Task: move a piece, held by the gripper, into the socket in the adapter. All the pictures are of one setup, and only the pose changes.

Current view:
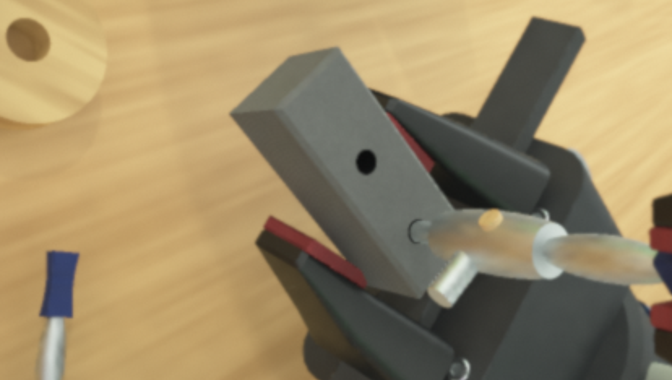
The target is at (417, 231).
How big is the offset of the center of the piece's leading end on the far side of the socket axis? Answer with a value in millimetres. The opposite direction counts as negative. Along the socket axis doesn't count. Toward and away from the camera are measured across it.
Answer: 0
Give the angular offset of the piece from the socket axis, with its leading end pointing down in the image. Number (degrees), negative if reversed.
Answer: 0
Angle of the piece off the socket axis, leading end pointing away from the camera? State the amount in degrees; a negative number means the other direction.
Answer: 0
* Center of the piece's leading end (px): (418, 231)

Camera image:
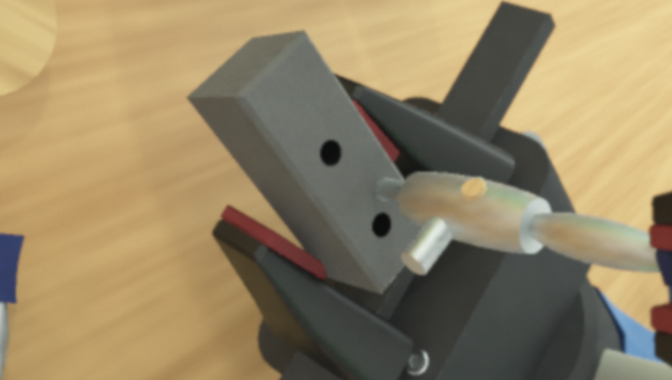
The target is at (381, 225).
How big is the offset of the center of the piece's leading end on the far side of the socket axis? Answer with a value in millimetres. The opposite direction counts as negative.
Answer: -1
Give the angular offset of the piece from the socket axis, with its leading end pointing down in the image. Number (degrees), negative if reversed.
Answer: -4
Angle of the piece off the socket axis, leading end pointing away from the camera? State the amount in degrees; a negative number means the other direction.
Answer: -7
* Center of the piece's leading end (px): (382, 188)

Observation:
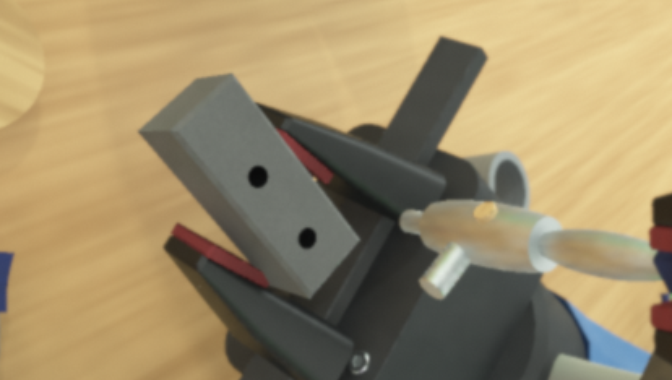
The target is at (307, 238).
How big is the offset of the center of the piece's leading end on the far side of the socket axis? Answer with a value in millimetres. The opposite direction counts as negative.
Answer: 4
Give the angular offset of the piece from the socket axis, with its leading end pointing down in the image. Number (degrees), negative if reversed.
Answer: -1
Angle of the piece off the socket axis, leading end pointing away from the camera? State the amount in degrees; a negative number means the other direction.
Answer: -2
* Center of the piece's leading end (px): (408, 220)

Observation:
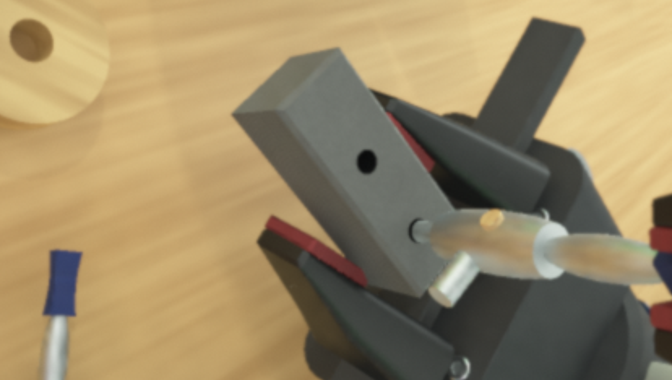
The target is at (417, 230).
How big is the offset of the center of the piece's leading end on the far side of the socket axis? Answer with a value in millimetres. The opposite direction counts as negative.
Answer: 0
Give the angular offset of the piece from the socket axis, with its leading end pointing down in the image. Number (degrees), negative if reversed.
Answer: 0
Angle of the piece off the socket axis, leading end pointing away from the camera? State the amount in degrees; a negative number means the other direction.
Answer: 0
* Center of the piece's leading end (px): (420, 231)

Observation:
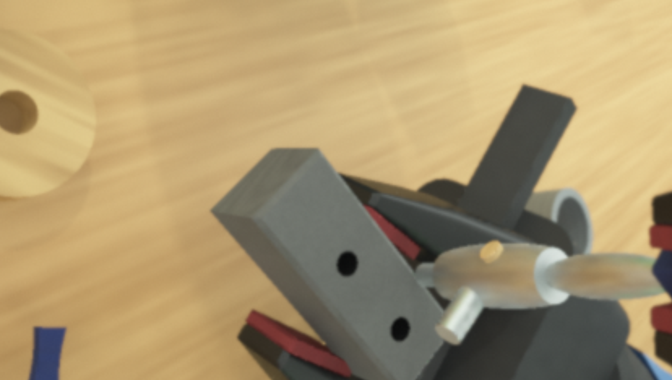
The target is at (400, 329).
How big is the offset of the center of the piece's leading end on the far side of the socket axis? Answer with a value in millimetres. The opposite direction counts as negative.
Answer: 1
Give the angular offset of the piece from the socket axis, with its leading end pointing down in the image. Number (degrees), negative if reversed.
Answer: 7
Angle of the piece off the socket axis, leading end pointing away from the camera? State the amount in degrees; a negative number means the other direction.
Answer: 3
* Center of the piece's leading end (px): (423, 275)

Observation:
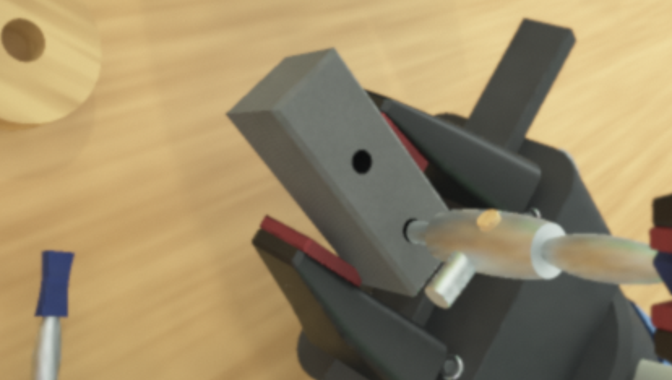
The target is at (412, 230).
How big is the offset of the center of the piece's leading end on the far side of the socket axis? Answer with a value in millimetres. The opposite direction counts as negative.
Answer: -1
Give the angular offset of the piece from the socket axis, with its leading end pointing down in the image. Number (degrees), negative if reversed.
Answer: 0
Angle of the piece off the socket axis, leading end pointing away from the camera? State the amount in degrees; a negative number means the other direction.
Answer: 0
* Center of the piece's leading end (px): (414, 231)

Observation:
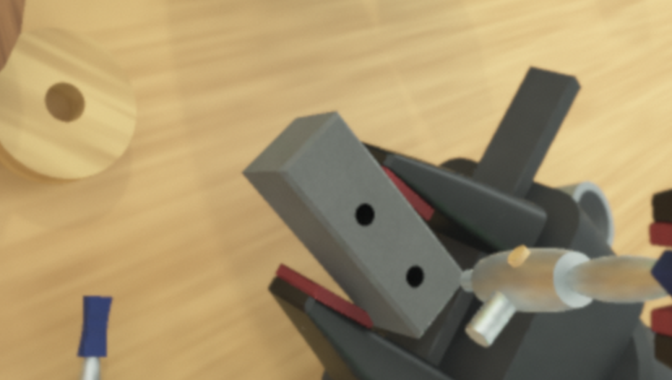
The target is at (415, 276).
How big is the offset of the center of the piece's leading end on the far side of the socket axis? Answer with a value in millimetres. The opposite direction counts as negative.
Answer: 3
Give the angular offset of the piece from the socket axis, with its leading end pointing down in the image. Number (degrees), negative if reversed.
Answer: 5
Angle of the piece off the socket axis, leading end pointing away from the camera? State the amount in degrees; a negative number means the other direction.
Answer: 10
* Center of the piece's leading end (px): (468, 280)

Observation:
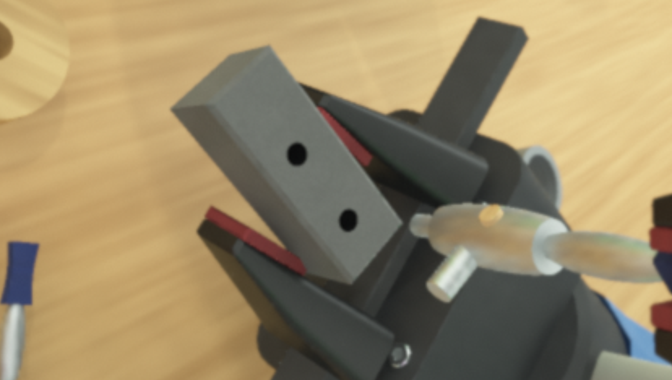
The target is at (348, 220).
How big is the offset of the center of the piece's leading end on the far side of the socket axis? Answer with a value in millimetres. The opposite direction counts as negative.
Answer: 5
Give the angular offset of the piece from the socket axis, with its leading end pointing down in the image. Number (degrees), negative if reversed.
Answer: -1
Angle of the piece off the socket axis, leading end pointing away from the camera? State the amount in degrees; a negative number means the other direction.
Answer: 0
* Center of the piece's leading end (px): (418, 224)
